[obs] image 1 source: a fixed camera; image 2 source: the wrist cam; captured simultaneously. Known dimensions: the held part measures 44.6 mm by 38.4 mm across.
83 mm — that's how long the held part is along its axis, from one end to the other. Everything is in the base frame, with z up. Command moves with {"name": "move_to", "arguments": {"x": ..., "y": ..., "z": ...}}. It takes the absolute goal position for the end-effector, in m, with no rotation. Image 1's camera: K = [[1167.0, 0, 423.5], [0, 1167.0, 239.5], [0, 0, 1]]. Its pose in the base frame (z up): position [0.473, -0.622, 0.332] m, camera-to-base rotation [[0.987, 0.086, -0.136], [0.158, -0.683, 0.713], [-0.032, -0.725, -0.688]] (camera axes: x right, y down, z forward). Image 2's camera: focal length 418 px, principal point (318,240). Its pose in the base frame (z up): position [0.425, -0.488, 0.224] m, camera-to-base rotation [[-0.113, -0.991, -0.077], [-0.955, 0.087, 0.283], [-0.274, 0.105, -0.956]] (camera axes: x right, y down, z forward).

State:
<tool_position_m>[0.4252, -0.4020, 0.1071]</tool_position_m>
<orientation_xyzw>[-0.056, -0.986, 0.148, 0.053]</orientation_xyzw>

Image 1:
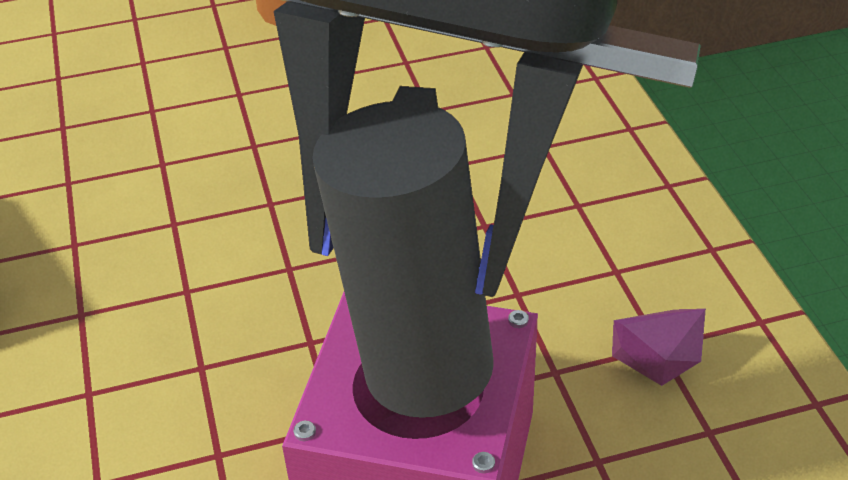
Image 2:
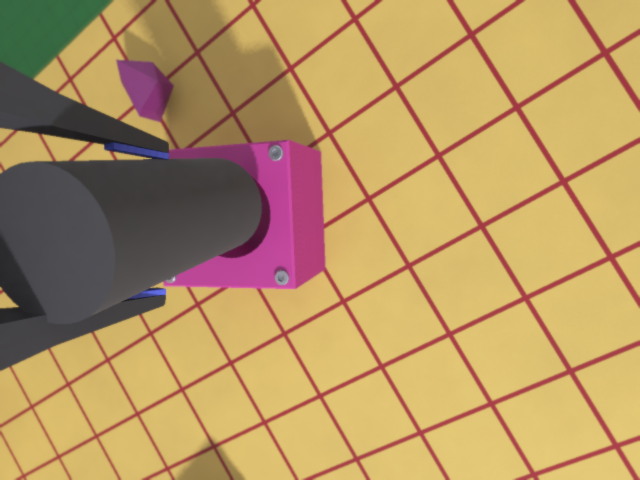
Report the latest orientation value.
[-0.056, -0.986, 0.148, 0.053]
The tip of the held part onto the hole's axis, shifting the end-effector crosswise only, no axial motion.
{"name": "move_to", "arguments": {"x": 0.4210, "y": -0.3991, "z": 0.1071}}
